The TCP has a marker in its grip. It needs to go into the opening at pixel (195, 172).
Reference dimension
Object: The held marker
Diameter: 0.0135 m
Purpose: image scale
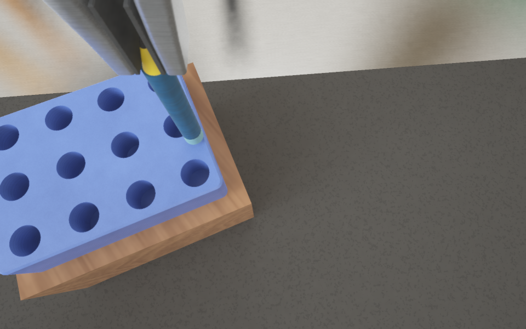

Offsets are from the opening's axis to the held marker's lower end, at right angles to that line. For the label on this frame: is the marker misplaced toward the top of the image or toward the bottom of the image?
Top
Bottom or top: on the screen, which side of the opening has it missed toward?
top
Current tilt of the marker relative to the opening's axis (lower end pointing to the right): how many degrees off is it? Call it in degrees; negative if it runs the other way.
0
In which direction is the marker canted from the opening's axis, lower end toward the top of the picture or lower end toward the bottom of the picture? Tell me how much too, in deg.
1° down
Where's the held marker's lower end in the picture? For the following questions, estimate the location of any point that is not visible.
[194, 136]
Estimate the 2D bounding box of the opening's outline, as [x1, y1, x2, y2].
[180, 159, 209, 187]
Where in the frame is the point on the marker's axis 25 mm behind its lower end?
[186, 121]
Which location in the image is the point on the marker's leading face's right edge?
[202, 136]
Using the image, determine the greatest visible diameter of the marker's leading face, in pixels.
16
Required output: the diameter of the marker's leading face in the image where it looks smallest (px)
14
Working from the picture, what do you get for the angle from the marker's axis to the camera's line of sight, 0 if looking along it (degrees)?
25
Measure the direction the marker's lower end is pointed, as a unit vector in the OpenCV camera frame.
[0.00, 0.30, 0.95]
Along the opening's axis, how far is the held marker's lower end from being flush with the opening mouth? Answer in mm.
1.5 mm
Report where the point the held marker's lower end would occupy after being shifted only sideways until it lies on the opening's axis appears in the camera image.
[194, 172]
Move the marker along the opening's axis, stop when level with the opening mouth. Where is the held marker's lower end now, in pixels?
[194, 137]
